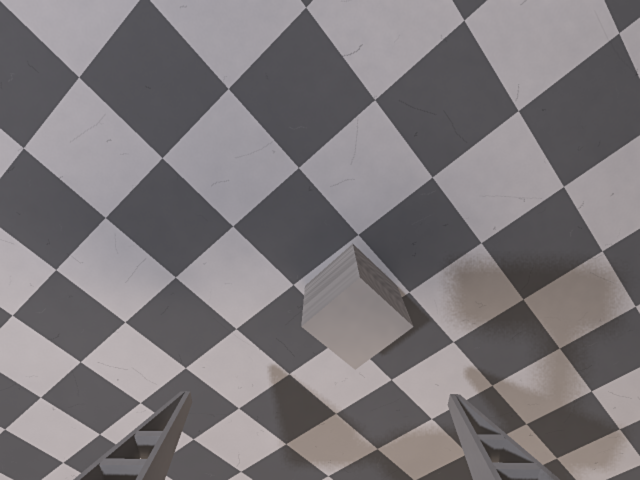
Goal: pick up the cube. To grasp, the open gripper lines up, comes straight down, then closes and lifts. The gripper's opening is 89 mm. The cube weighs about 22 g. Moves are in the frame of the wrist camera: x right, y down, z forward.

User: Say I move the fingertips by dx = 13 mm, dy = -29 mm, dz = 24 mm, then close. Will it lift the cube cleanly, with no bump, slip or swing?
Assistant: Yes

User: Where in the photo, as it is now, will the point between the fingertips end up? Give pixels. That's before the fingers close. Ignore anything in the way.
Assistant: (351, 302)

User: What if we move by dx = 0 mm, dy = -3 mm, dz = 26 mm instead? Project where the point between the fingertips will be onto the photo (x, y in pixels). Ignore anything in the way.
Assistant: (320, 361)

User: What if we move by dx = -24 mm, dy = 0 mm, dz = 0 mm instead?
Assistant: (249, 398)

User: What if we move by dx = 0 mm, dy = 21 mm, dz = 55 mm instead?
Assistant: (320, 389)
